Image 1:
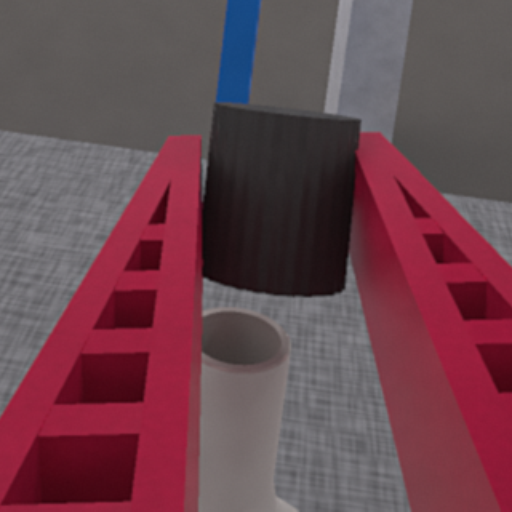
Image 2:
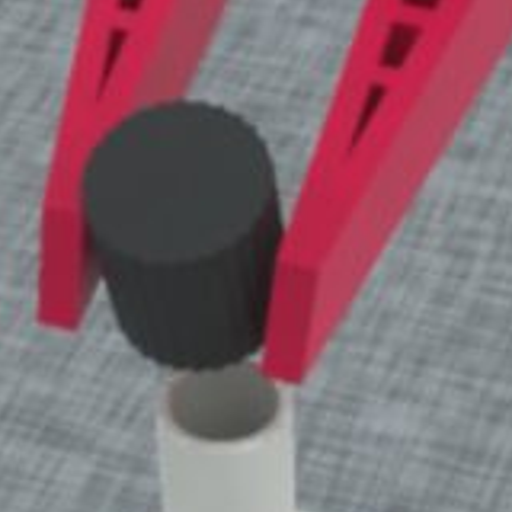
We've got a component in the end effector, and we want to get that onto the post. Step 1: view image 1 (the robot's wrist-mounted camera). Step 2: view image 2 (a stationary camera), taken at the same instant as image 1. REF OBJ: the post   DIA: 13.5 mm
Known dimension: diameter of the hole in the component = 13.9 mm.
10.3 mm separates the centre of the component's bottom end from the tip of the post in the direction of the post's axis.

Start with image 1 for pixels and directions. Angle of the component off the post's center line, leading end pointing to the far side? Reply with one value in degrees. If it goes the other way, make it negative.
-18
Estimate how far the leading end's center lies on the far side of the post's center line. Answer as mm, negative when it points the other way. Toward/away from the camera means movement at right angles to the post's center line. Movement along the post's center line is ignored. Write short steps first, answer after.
Image 1: leading end at (270, 277), post at (236, 336)
Image 2: leading end at (202, 293), post at (223, 402)
Let g be the gap along the axis, d the offset away from image 1's camera, and s the offset to the right in image 1
s ≈ 3.1 mm
In image 1 it looks 6.8 mm out along the axis: 0.84 g + 0.54 d - 0.01 s = 6.8
In image 2 it looks 10.5 mm out along the axis: 0.72 g - 0.64 d + 0.26 s = 10.5
Solving: g = 10.4 mm, d = -3.5 mm
=> -3.5
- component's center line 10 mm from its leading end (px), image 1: (279, 189)
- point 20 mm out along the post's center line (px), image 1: (255, 182)
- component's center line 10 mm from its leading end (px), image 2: (189, 236)
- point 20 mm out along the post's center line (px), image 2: (216, 244)
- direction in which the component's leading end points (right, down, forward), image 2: [0.17, 0.43, 0.89]
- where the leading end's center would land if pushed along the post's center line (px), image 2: (206, 371)
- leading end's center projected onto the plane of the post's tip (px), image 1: (259, 358)
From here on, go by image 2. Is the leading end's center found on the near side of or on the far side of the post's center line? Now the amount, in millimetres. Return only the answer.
4.4 mm to the far side
